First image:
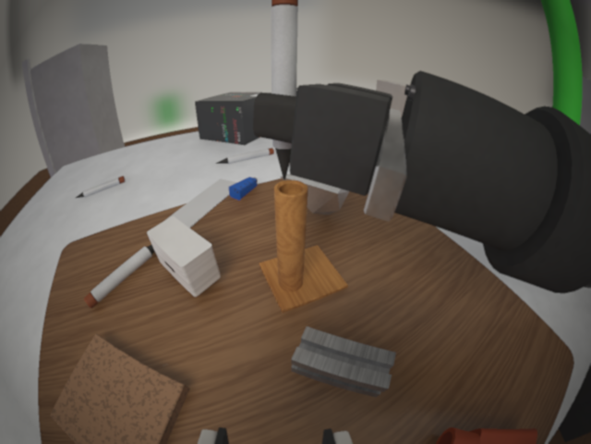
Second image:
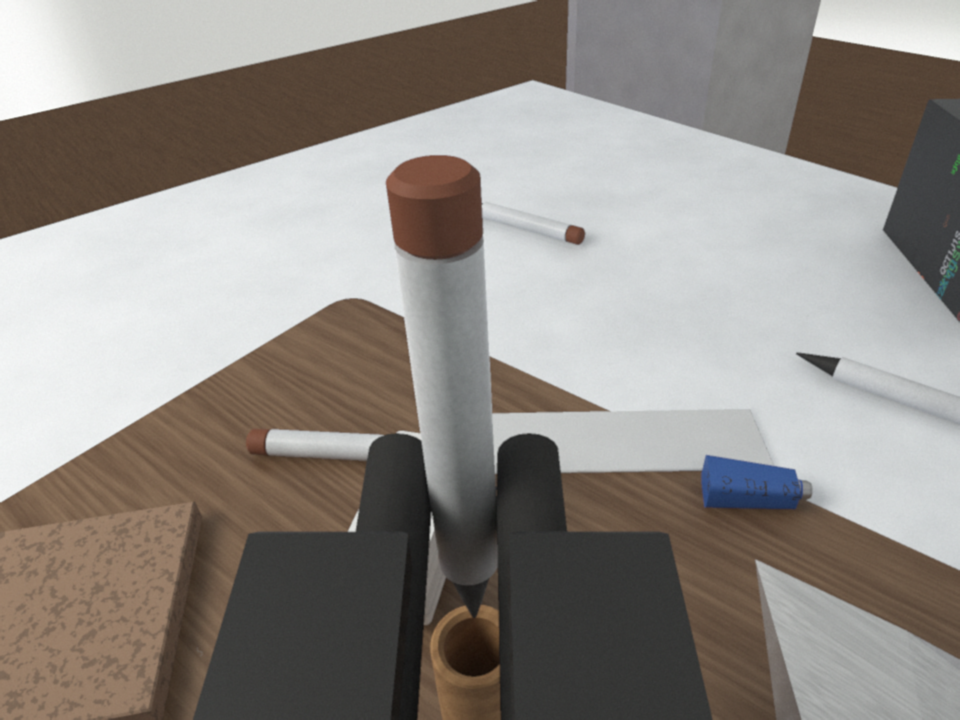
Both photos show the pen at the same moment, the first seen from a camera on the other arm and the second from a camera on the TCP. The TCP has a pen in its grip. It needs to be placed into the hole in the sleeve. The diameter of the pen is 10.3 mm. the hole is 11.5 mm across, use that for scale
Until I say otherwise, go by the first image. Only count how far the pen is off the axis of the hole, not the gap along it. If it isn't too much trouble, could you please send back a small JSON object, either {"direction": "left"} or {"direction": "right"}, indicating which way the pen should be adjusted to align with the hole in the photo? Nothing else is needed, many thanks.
{"direction": "right"}
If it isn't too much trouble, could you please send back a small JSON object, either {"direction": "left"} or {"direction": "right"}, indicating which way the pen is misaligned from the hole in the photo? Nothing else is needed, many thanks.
{"direction": "left"}
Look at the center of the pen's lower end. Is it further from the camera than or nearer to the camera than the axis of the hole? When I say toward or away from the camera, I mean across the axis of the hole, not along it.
Further
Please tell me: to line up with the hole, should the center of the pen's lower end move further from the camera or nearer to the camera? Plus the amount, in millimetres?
Nearer, 1.6 mm
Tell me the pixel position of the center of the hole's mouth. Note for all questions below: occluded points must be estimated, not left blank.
[291, 187]
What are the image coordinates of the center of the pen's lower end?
[284, 179]
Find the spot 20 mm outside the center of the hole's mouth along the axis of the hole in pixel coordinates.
[291, 148]
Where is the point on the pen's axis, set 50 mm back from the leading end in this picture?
[284, 71]
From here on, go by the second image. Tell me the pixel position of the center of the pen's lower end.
[474, 615]
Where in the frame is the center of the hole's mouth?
[474, 643]
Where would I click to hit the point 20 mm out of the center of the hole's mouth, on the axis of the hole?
[468, 579]
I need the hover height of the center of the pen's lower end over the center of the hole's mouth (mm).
3.4 mm
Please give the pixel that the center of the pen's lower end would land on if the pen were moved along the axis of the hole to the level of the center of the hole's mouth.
[475, 625]
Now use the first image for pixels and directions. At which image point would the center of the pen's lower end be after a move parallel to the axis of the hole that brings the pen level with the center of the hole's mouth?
[284, 185]
